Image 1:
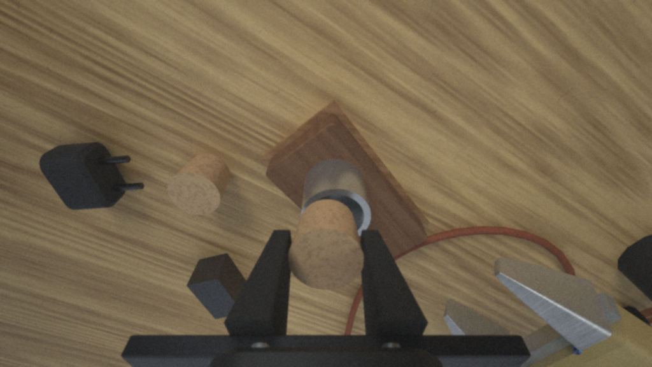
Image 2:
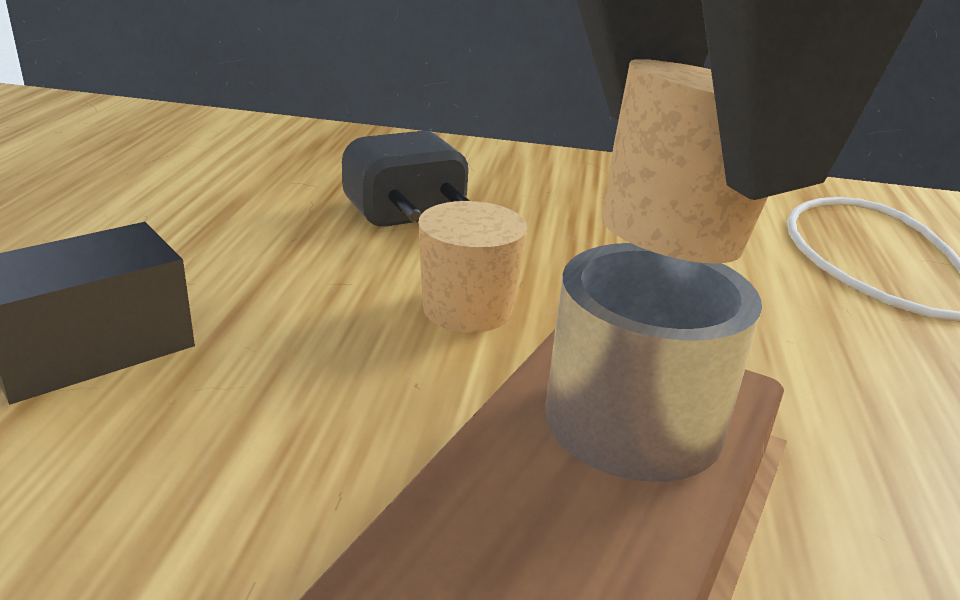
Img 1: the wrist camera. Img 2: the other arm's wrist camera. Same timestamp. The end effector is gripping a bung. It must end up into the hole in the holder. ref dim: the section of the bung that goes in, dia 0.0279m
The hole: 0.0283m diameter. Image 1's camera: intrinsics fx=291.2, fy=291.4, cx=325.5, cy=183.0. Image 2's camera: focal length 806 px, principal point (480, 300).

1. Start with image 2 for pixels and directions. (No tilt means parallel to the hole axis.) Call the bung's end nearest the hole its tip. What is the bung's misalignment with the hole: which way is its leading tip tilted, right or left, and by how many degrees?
Left, 5 degrees
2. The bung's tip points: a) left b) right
a
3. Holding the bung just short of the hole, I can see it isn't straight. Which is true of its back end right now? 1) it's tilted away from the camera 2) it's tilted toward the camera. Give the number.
1
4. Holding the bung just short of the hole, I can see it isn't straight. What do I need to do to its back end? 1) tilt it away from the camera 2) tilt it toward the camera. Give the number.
2
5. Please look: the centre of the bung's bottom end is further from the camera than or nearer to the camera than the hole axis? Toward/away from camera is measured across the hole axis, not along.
Further
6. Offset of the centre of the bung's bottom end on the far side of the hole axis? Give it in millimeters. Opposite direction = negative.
5.4
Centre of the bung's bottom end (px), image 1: (327, 223)
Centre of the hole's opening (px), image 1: (335, 217)
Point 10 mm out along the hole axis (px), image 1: (336, 231)
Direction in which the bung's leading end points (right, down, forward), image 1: [0.03, -0.41, 0.91]
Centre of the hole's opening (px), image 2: (660, 286)
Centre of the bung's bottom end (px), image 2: (671, 233)
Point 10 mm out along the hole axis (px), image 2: (670, 236)
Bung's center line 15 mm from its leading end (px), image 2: (695, 152)
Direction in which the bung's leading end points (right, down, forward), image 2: [-0.18, 0.89, 0.42]
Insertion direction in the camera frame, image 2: [-0.06, 0.86, 0.50]
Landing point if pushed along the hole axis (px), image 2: (663, 273)
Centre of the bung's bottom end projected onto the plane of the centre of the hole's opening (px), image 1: (327, 212)
